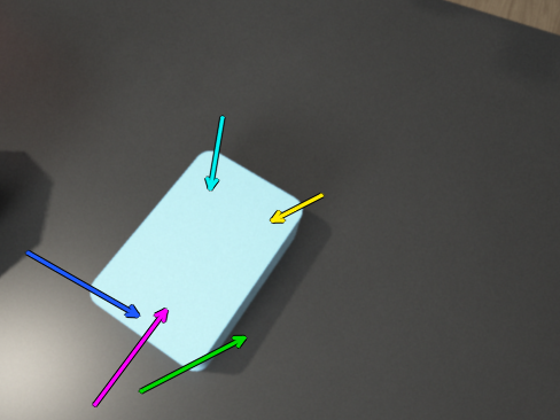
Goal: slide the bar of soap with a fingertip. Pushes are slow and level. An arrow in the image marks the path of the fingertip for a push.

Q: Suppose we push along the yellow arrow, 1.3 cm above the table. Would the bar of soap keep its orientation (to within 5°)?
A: Yes.
